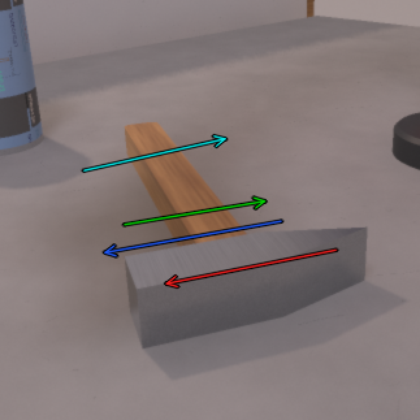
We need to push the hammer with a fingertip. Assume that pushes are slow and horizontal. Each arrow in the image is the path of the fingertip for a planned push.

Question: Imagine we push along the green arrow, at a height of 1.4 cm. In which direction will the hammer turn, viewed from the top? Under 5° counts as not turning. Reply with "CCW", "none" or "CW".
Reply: CW
